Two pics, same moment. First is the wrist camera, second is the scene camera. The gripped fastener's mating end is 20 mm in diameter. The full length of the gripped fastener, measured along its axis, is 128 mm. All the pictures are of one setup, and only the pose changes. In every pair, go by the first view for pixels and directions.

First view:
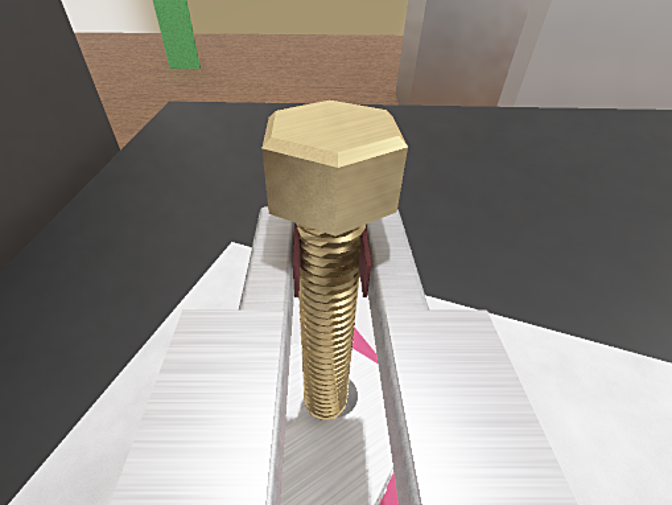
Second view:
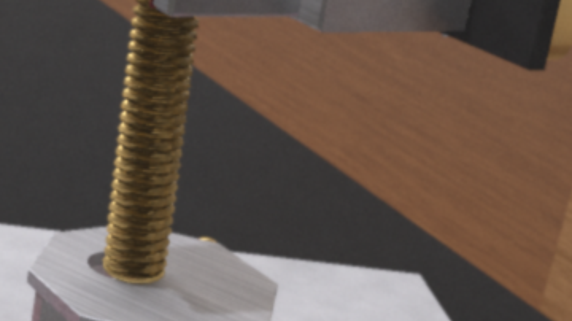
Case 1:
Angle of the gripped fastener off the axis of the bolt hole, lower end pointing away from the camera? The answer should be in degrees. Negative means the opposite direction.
-2

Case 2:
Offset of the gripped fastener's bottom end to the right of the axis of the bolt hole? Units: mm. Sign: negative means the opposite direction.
-5

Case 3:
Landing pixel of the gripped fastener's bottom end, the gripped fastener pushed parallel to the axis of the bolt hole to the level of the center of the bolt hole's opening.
(325, 399)

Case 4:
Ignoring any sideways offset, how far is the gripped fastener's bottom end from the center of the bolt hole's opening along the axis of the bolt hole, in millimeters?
0 mm

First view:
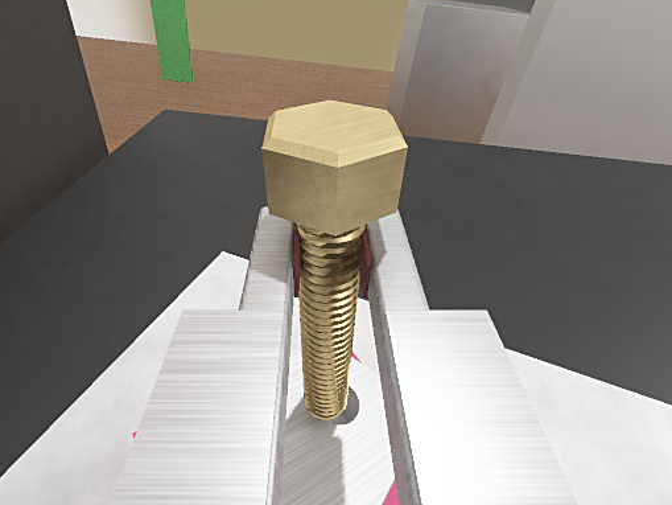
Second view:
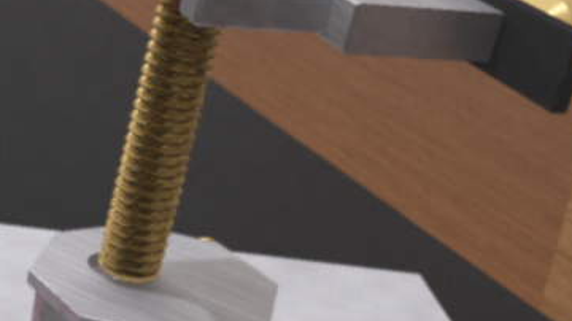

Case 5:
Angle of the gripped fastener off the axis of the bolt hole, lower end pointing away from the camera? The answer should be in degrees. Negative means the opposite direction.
3

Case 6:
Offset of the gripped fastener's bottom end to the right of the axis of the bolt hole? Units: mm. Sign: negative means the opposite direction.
-6

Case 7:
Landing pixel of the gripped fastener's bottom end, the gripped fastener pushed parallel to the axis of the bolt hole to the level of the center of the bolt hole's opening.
(324, 401)

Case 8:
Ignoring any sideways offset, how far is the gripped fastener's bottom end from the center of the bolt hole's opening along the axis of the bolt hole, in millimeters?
2 mm

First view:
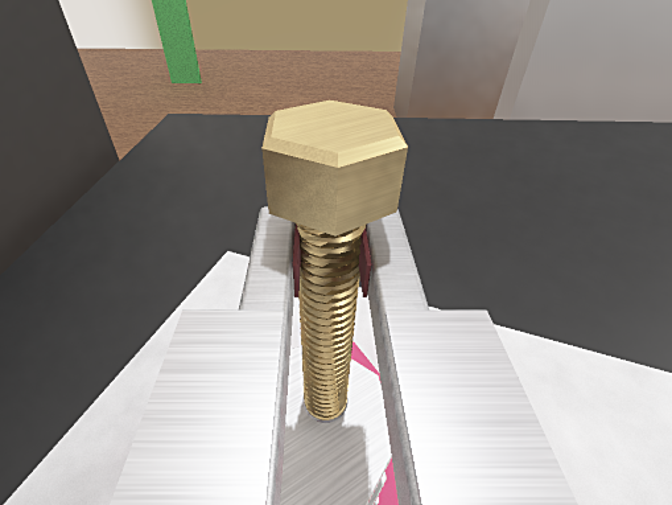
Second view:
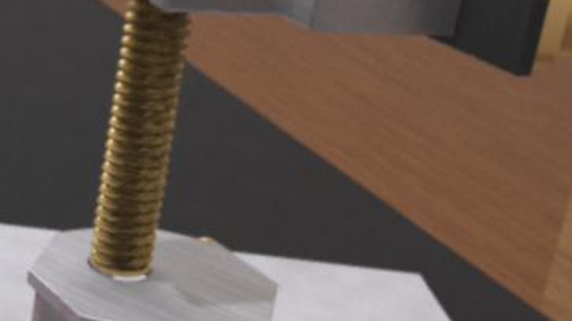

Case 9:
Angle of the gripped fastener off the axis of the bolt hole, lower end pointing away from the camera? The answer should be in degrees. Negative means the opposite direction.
0

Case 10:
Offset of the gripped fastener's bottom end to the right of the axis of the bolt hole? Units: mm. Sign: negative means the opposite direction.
0

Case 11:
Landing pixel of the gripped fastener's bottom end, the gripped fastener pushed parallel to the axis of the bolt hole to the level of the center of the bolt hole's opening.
(325, 399)

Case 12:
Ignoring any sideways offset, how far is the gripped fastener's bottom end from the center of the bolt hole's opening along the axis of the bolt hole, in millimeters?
0 mm

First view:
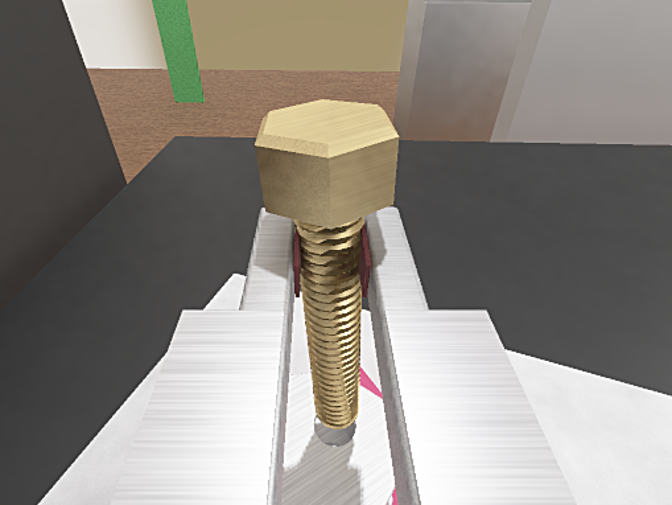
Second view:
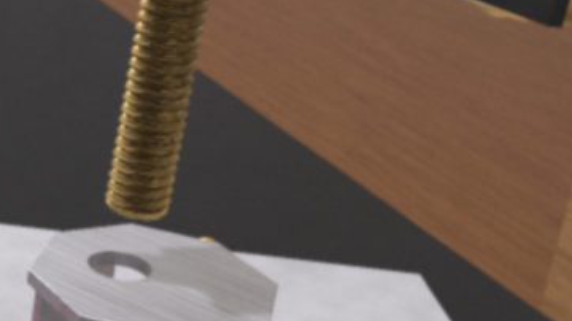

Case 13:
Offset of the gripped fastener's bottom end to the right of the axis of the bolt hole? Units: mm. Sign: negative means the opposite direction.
0

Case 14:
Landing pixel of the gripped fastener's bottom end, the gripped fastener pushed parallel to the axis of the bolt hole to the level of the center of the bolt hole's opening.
(335, 429)

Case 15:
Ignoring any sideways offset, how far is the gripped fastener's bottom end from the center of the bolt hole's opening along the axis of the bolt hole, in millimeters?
20 mm

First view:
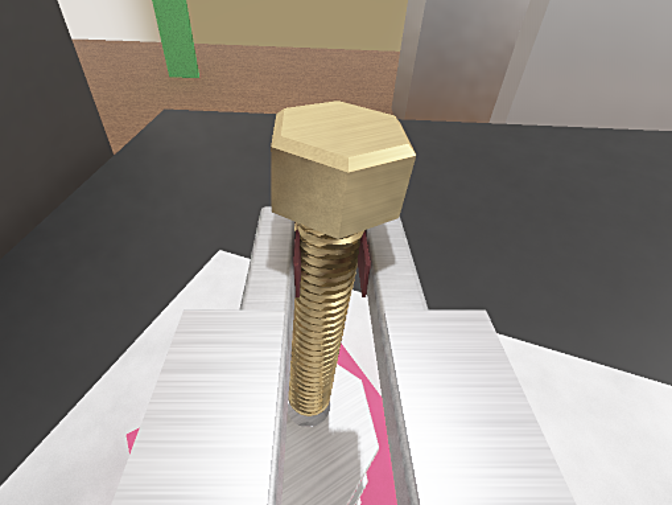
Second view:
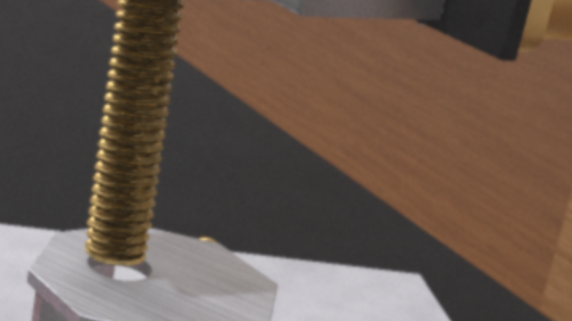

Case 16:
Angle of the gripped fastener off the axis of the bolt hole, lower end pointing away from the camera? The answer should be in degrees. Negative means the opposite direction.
1

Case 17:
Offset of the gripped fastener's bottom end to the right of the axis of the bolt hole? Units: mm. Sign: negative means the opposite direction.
0

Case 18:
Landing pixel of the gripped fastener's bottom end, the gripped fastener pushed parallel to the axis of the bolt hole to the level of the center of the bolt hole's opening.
(308, 399)

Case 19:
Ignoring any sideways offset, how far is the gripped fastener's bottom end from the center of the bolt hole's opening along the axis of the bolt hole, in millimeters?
4 mm

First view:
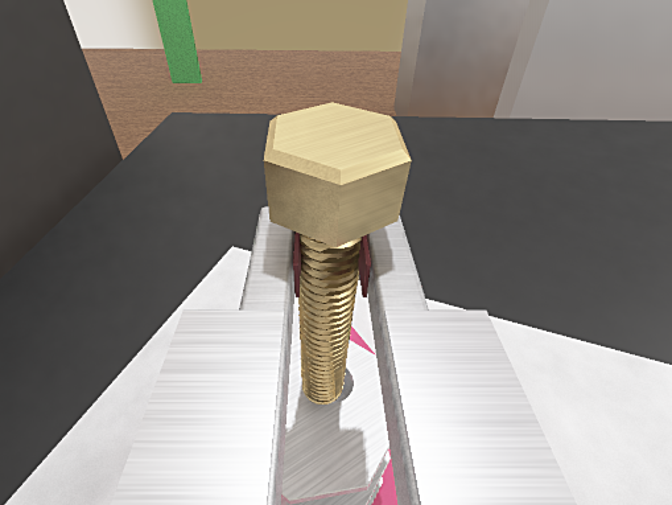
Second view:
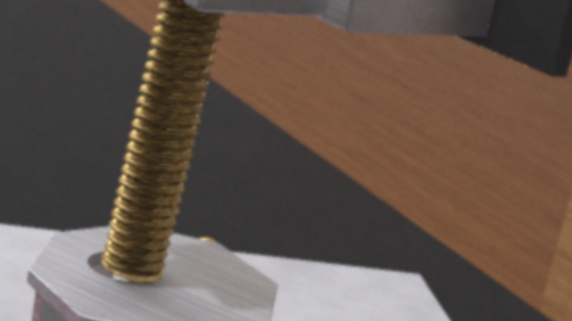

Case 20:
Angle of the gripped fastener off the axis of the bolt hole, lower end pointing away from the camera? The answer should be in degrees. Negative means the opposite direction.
5

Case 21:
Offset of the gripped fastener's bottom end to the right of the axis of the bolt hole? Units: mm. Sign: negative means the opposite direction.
-5

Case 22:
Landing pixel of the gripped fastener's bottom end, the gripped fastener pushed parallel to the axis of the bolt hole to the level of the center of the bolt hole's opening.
(322, 385)

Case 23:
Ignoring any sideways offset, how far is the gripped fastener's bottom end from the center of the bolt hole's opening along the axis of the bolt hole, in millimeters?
1 mm
